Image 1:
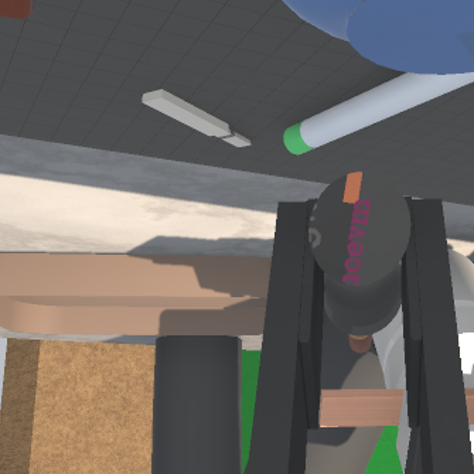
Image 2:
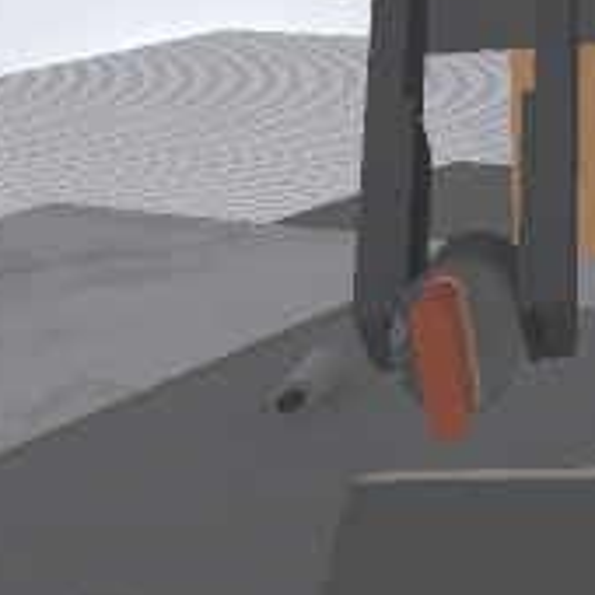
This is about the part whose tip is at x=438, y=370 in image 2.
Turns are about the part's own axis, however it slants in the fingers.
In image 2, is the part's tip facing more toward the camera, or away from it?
Toward
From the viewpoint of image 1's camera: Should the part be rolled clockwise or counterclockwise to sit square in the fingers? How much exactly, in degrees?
9 degrees counterclockwise
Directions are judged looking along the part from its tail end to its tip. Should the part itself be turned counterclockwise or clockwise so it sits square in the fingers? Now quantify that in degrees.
9 degrees counterclockwise
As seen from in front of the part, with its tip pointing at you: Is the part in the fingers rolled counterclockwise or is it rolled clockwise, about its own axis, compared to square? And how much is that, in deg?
9 degrees counterclockwise
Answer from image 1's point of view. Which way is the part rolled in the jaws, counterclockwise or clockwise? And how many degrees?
9 degrees clockwise
